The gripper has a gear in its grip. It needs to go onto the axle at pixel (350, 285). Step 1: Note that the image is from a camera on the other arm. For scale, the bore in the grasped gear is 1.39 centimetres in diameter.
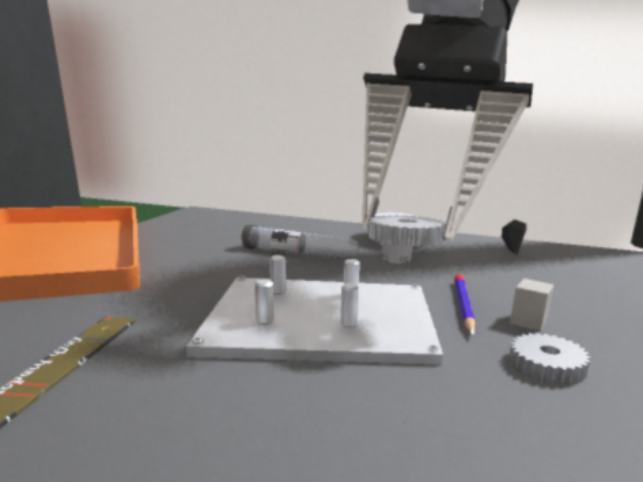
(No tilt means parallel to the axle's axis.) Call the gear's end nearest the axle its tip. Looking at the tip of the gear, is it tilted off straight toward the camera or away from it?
Toward
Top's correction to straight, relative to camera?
2° toward the camera.
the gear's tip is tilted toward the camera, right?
yes
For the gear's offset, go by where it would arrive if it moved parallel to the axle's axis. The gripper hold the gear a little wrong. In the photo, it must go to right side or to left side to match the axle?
Left side
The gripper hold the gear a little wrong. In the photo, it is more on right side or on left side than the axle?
Right side
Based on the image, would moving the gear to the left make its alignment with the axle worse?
No
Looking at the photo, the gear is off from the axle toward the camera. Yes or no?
No
